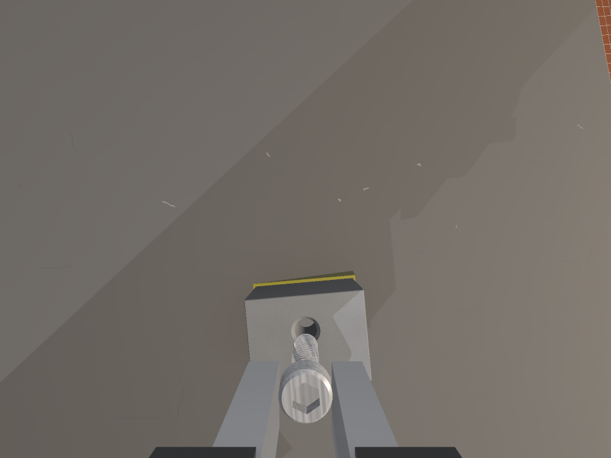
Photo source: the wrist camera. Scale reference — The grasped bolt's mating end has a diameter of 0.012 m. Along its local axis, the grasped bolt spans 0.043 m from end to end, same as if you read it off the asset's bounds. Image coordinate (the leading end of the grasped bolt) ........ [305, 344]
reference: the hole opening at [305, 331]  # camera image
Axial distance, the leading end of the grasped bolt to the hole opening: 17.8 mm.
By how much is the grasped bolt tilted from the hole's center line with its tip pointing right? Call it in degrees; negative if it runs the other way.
0

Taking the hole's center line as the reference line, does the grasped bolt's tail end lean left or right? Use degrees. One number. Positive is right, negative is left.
0
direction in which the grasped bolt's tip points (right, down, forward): [0.00, 0.00, 1.00]
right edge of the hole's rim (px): [317, 331]
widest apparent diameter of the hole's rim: 23 px
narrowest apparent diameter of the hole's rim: 23 px
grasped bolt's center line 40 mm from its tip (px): [305, 393]

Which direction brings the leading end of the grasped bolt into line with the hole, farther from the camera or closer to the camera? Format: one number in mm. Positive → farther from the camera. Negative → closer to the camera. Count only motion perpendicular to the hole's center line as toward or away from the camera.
0
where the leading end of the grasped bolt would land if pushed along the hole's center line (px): [305, 331]

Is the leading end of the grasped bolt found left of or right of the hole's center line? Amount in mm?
0 mm

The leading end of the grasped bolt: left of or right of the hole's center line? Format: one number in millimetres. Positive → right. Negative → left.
0
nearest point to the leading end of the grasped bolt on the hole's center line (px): [305, 344]
